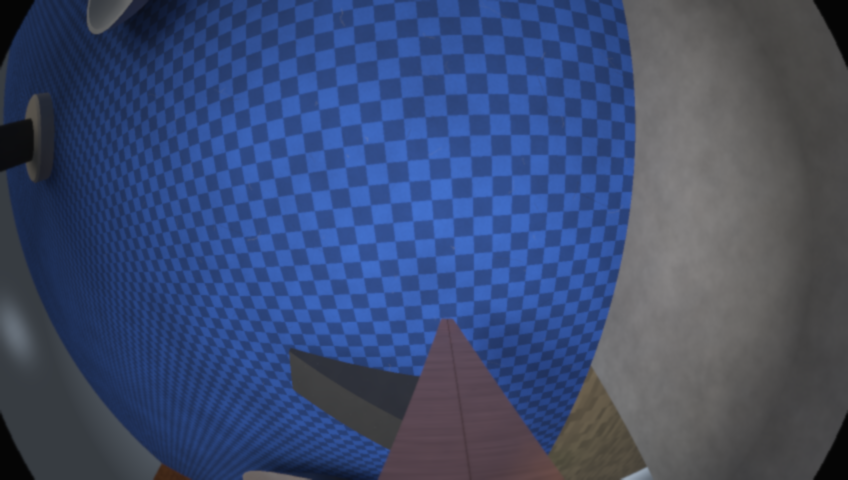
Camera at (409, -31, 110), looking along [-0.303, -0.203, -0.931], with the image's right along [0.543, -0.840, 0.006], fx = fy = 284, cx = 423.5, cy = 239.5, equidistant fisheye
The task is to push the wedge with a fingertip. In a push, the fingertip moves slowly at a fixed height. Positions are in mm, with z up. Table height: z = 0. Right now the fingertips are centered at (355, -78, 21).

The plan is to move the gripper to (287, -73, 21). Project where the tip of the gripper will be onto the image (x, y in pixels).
(362, 402)

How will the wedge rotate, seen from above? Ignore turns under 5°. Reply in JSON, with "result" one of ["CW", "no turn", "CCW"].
{"result": "CCW"}
